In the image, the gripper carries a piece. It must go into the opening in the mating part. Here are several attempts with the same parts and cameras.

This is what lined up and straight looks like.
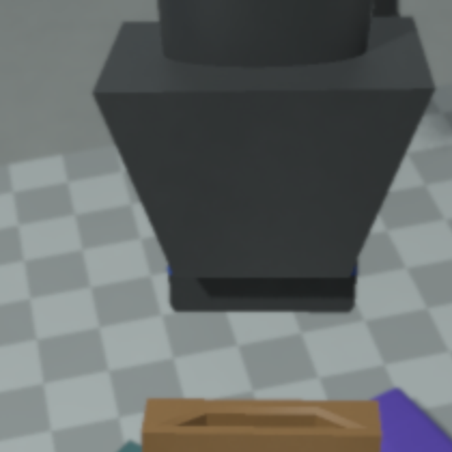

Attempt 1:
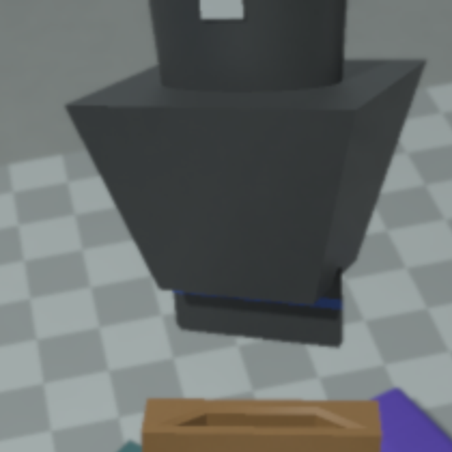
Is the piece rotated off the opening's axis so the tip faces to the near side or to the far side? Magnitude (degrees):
7° to the near side
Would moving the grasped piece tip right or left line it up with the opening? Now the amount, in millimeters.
0.0 mm
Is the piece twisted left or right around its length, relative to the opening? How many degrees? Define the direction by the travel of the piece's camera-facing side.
22° left
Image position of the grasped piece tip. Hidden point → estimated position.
(261, 334)
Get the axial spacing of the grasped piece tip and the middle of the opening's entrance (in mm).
16.0

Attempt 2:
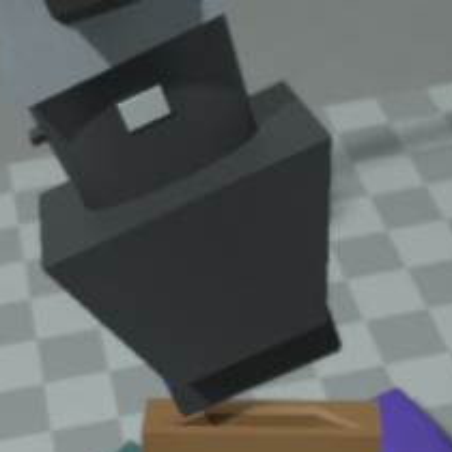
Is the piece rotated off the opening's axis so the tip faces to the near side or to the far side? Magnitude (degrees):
0°
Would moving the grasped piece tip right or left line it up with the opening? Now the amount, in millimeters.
0.1 mm right
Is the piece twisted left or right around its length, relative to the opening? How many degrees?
13° right
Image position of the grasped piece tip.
(260, 379)
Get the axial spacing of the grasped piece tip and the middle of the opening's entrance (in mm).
7.4

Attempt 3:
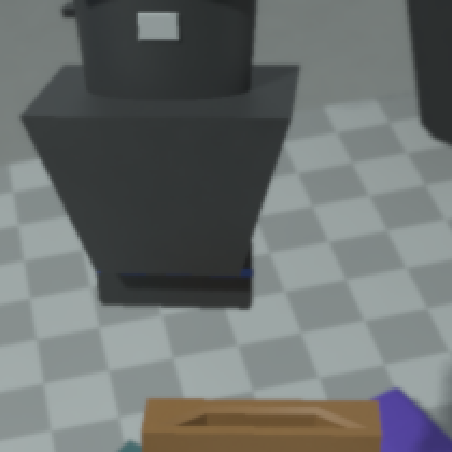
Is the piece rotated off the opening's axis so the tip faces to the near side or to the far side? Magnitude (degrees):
3° to the near side
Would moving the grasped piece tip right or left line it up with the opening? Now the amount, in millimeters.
14.7 mm right
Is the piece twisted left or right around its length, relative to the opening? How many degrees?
3° left
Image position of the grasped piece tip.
(176, 303)
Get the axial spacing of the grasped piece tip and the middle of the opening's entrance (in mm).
7.1

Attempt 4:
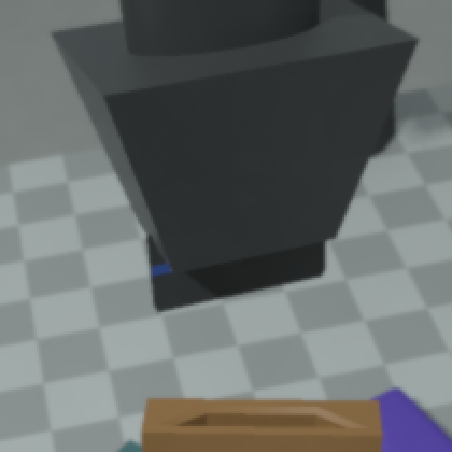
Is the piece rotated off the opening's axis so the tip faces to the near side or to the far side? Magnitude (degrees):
0°
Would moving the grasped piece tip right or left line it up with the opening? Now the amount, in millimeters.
3.9 mm right
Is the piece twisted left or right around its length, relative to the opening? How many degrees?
22° right
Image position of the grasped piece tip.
(237, 289)
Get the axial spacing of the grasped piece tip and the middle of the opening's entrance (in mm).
22.4
